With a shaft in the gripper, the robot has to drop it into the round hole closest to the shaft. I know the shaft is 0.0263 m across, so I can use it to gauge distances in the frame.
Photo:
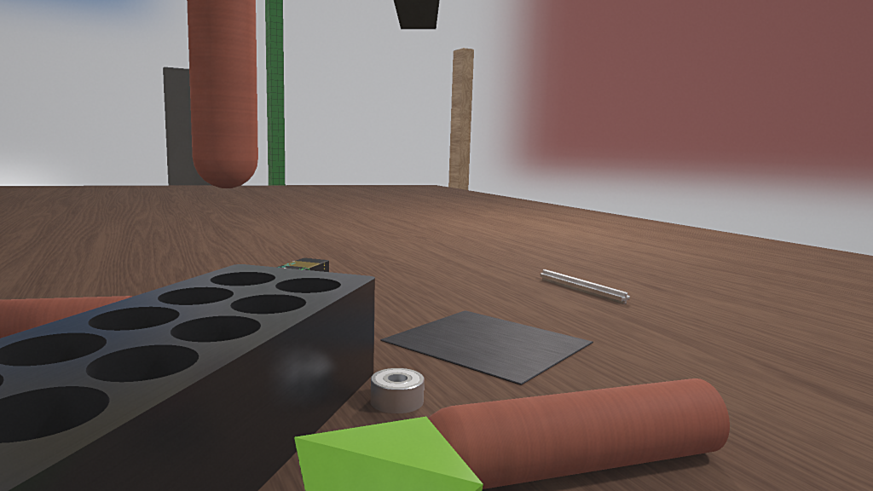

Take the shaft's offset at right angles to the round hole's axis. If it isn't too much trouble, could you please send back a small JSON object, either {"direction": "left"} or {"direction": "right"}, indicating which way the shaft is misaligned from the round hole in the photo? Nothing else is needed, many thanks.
{"direction": "left"}
